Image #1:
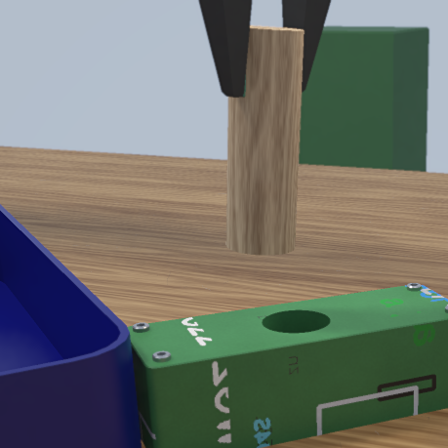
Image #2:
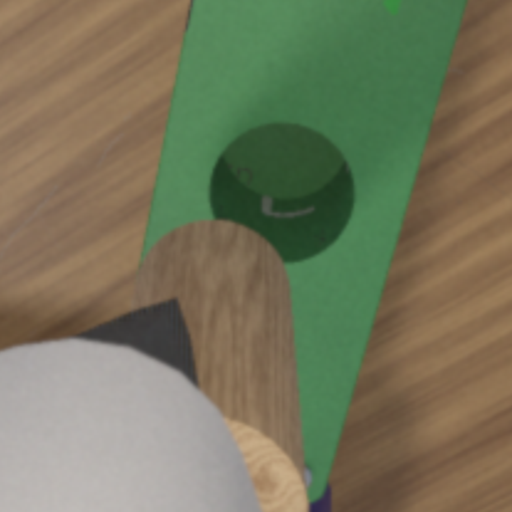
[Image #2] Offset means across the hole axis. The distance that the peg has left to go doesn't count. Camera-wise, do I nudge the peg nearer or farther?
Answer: nearer
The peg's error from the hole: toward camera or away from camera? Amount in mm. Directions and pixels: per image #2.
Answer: Away from camera, 7 mm.
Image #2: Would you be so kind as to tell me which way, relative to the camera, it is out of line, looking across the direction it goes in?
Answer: Away from the camera
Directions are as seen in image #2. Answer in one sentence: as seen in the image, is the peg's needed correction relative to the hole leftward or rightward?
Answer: Its needed correction is rightward.
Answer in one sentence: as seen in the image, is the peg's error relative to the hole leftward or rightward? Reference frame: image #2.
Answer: Its error is leftward.
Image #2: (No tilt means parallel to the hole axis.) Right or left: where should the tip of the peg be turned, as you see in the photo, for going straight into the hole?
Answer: right
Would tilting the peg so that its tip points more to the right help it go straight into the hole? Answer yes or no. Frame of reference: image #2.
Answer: yes
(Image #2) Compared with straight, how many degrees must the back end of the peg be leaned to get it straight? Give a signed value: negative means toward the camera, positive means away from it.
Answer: +3.6°
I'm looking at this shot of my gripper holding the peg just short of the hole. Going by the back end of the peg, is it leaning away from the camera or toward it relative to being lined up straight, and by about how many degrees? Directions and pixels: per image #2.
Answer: Toward the camera, 3.6°
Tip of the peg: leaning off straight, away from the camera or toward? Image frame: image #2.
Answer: Away
